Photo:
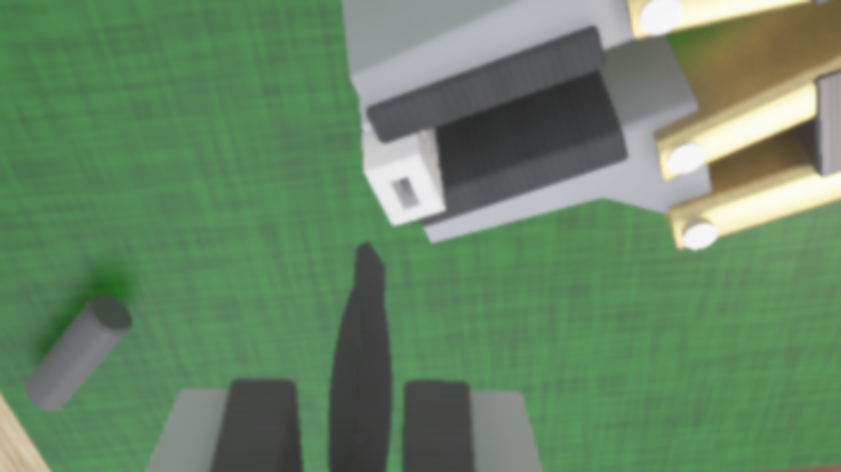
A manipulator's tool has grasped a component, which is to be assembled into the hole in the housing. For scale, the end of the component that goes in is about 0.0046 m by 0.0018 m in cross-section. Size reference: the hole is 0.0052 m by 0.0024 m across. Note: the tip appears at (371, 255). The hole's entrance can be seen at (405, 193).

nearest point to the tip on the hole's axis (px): (407, 206)
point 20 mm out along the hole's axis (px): (417, 316)
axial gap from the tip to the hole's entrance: 2.4 mm
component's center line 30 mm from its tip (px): (360, 409)
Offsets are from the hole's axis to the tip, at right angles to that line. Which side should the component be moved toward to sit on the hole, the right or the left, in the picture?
right
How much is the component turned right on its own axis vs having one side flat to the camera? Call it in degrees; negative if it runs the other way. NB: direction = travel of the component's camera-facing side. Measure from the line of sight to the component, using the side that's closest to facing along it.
-34
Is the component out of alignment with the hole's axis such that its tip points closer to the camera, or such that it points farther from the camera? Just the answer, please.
farther
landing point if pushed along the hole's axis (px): (370, 242)
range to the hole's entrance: 12.2 cm
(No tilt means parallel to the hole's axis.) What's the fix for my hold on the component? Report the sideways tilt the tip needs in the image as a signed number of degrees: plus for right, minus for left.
-4°
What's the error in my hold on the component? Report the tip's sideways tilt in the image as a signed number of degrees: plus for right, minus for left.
4°
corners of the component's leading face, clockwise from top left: (356, 245), (368, 239), (386, 266), (374, 271)
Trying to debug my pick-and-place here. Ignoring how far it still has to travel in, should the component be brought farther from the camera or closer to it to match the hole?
Closer
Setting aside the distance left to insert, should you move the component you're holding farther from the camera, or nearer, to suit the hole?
Nearer
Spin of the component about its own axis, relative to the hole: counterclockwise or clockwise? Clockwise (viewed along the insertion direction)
counterclockwise
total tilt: 15 degrees
